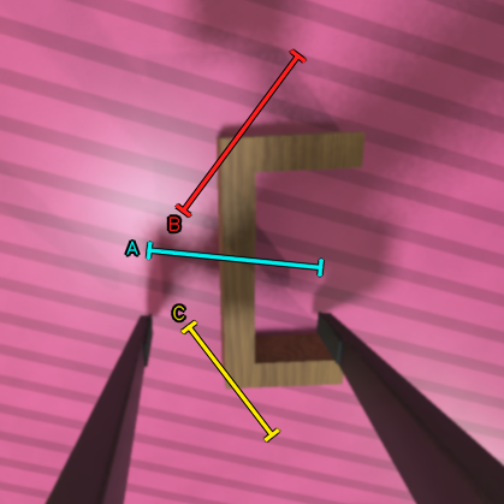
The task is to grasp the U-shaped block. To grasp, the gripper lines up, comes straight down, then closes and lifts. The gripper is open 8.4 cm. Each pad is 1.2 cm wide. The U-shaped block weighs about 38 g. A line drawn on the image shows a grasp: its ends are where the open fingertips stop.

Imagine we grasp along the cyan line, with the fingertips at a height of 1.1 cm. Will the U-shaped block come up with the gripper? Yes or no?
Yes
